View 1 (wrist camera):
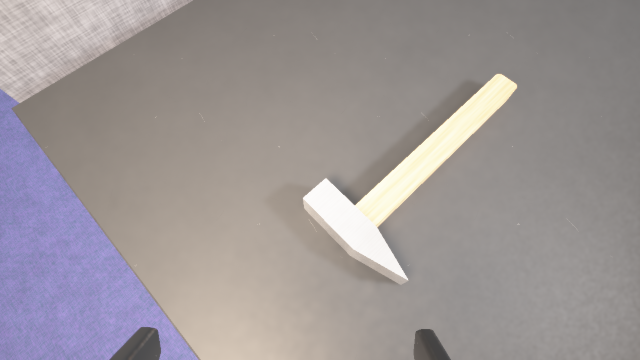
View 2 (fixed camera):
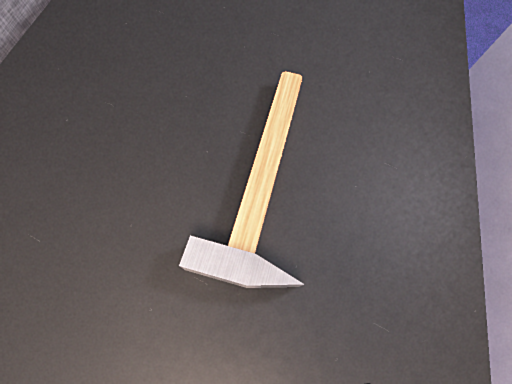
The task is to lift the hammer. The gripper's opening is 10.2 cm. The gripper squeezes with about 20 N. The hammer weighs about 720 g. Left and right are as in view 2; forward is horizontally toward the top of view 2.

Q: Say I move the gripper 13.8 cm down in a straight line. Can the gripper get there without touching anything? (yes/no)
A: yes
